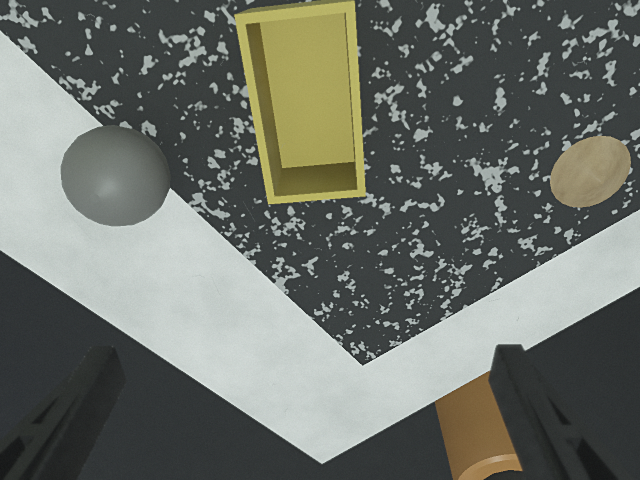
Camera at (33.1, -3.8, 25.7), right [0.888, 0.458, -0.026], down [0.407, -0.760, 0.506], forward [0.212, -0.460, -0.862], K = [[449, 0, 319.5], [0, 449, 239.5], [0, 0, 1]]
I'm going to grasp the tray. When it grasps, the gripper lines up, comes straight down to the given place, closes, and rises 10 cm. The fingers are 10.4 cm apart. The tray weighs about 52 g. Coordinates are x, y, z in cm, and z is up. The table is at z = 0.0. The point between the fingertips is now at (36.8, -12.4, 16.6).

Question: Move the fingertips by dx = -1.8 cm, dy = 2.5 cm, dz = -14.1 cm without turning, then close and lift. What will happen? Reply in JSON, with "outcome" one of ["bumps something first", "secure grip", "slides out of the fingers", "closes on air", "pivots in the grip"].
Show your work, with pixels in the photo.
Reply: Open fingertips: (209, 119) and (410, 114)
Their height above the table: 2.4 cm
Way in: clear.
The fingers overlap it by 1.9 cm from their tips.
Width at the pads: 5.1 cm
Once gripped, the pads press on it head-on.
Weight: about 52 g
Center of mass: (309, 101), 0.7 cm horizontally from the middle of where it's gripped
The pads can hold that.
Answer: {"outcome": "secure grip"}

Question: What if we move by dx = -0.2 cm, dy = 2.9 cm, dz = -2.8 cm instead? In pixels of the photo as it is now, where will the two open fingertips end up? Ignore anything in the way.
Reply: (176, 236) and (520, 230)

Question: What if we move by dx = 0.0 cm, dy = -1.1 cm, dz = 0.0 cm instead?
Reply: (112, 387) and (466, 387)

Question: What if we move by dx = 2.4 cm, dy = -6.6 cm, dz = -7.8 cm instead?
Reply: (196, 348) and (399, 347)

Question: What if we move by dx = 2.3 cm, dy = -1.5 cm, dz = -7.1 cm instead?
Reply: (228, 285) and (463, 283)

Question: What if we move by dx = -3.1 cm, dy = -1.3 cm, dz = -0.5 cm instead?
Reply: (13, 344) and (368, 342)

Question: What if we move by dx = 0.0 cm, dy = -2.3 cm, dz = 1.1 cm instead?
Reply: (85, 444) and (450, 445)

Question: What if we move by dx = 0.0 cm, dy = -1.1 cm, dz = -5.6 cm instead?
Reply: (171, 277) and (431, 274)
